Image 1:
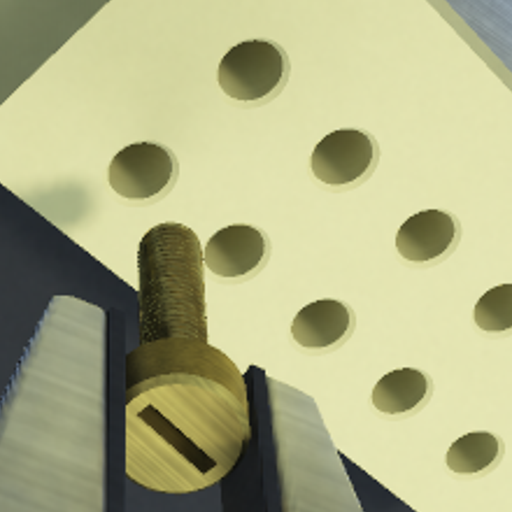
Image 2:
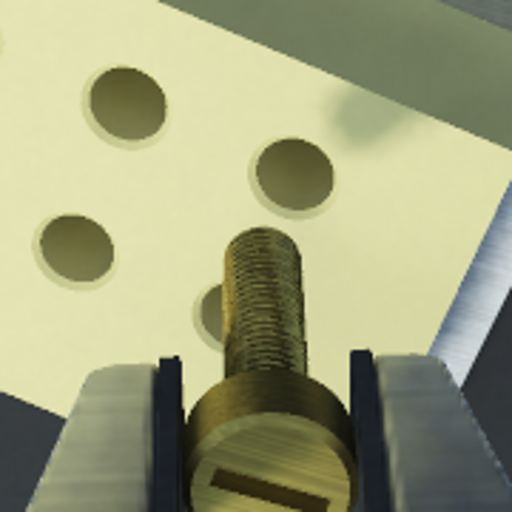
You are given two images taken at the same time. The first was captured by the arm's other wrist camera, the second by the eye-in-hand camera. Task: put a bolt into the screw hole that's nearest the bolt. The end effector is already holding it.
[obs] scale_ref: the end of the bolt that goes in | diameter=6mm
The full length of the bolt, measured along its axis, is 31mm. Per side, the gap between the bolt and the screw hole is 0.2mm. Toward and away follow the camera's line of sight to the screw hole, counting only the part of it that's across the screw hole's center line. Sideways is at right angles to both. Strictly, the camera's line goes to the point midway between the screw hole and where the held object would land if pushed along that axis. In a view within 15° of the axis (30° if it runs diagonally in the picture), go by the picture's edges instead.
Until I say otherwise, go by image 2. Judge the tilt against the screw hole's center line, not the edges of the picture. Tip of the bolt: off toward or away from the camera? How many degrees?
Away, 5°
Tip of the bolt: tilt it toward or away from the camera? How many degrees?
Toward, 5°
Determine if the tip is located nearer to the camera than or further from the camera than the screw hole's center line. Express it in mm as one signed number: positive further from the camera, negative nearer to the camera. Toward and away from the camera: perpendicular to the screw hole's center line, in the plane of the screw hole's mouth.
0.0
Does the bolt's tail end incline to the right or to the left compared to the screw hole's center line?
right
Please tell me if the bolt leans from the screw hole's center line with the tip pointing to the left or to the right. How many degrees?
left, 12°
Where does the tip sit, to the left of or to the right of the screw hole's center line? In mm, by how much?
right, 0.2 mm
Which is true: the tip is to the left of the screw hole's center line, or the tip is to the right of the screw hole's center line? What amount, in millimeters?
right, 0.2 mm
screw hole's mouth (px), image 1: (141, 174)
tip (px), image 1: (170, 249)
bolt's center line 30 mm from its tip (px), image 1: (177, 432)
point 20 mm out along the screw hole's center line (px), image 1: (186, 291)
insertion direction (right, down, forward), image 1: [-0.21, -0.62, 0.75]
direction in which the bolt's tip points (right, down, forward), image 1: [-0.02, -0.55, 0.83]
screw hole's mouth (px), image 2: (293, 177)
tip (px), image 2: (261, 259)
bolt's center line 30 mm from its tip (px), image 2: (270, 484)
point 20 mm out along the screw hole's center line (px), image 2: (241, 300)
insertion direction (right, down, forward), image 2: [0.21, -0.55, 0.81]
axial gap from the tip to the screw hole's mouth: 13.5 mm
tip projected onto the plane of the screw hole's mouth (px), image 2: (296, 179)
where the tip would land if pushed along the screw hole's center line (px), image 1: (140, 172)
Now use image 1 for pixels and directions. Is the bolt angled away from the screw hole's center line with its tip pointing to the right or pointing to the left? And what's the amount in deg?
right, 9°
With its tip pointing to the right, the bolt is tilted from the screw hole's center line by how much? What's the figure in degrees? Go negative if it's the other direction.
9
